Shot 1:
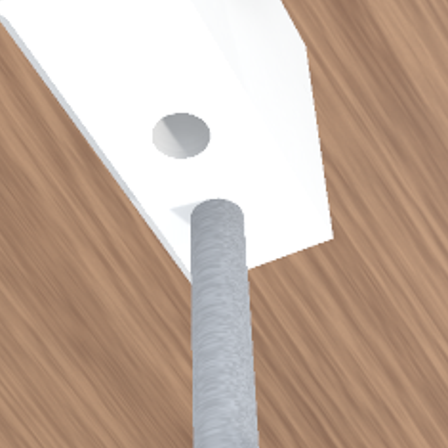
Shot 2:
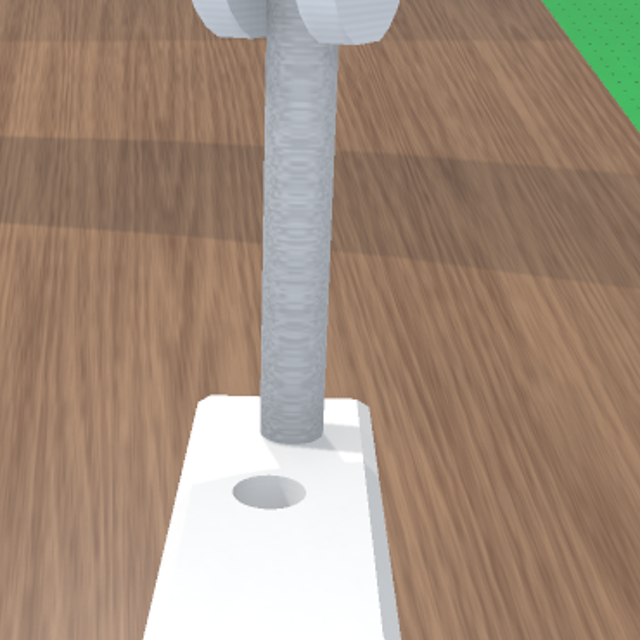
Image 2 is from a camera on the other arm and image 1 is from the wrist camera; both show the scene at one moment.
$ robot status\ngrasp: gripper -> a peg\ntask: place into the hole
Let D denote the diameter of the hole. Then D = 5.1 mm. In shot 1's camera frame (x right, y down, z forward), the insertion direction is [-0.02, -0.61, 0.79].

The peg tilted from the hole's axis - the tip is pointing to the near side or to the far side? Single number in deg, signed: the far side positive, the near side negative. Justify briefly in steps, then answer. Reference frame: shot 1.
If it were straight, the peg would be seen about 43° from end-on
It's seen about 43° from end-on
Its rear end leans 43 - 43 = 0°
Final answer: 0
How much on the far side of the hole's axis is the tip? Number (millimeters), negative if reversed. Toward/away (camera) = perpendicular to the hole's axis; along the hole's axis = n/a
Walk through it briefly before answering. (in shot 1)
Shot 1: tip at [217, 218], hole at [181, 136]
Shot 2: tip at [291, 431], hole at [269, 491]
Let g be the gap along the axis, d the offset away from shot 1's camera, and s the offset to the right in shot 1
s ≈ 3.1 mm
In shot 1 it looks 7.4 mm out along the axis: 0.63 g + 0.77 d - 0.02 s = 7.4
In shot 2 it looks 4.7 mm out along the axis: 0.89 g + 0.41 d + 0.21 s = 4.7
Solving: g = 0.1 mm, d = 9.6 mm
Final answer: 9.6
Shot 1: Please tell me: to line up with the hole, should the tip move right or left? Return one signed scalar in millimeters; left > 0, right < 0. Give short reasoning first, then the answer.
Tip at [217, 218], hole at [181, 136]
Gap along the axis ≈ 0.2 mm
Pushed straight in, it lands at [217, 217]
Its miss has a component of 34.6 px right
Scale that way ≈ 11.32 px/mm
Offset = 34.6 / 11.32 = 3.1 mm
Final answer: 3.1
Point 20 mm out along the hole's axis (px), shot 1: [181, 311]
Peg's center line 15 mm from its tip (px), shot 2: [296, 241]
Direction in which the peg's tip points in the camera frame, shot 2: [-0.02, 0.92, 0.39]
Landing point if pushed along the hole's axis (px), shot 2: [291, 433]
